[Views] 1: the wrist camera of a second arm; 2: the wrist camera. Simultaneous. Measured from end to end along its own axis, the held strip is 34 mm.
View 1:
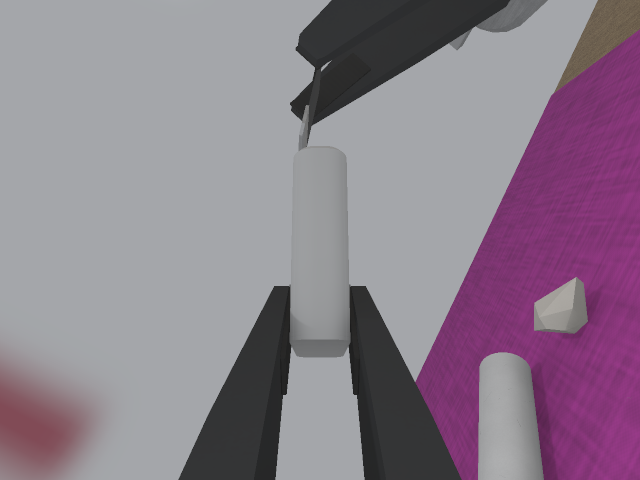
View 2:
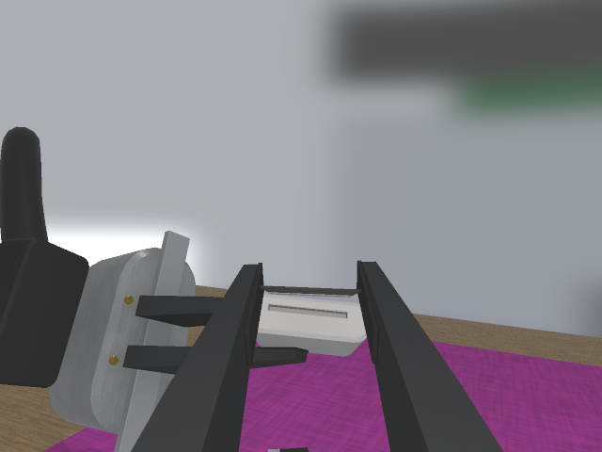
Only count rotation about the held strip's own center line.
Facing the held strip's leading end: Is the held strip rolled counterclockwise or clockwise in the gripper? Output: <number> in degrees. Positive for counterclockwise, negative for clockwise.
3
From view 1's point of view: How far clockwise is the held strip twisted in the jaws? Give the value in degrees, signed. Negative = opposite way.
-3
